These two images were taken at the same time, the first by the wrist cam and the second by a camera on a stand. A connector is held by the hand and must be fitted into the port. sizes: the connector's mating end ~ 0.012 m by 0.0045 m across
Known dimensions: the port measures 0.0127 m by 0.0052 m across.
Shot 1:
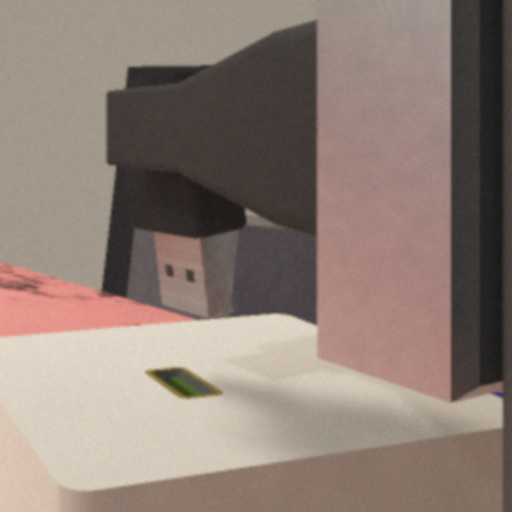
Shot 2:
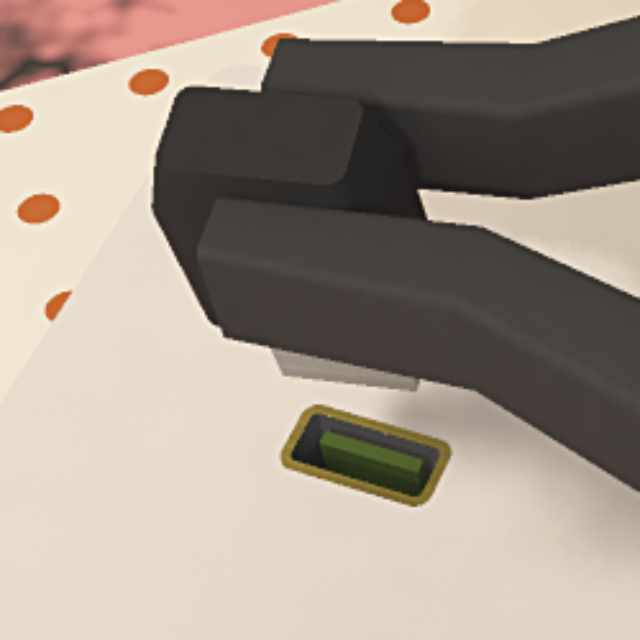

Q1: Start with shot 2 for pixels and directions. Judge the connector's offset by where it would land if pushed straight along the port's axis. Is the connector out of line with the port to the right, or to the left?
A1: right
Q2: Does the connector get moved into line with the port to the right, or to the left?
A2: left
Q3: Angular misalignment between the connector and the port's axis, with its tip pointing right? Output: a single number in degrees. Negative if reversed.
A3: 4.1
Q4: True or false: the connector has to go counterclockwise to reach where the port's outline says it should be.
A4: False.
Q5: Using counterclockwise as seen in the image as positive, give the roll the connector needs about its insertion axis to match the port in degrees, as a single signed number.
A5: -9.8
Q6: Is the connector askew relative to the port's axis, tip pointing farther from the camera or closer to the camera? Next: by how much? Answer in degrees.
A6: 5.8° farther
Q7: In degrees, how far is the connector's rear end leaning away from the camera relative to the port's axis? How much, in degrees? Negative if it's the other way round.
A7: -5.8
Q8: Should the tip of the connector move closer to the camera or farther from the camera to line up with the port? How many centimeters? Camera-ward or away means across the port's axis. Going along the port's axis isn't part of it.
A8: 0.20 cm closer
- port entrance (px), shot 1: (182, 382)
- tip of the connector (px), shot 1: (196, 308)
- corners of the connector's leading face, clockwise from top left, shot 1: (161, 304), (185, 298), (233, 311), (208, 319)
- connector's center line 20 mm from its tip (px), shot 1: (181, 174)
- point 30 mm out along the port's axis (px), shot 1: (182, 177)
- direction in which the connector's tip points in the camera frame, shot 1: [0.11, 0.99, 0.05]
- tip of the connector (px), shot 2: (355, 361)
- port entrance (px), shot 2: (365, 454)
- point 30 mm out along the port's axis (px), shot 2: (305, 241)
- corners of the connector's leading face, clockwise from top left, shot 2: (295, 330), (429, 345), (417, 393), (281, 377)
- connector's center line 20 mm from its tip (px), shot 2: (303, 238)
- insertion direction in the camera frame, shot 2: [0.11, 0.68, 0.73]
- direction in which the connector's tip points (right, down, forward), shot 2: [0.15, 0.58, 0.80]
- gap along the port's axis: 1.06 cm
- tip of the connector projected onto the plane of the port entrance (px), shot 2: (374, 431)
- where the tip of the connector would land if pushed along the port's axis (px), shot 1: (196, 380)
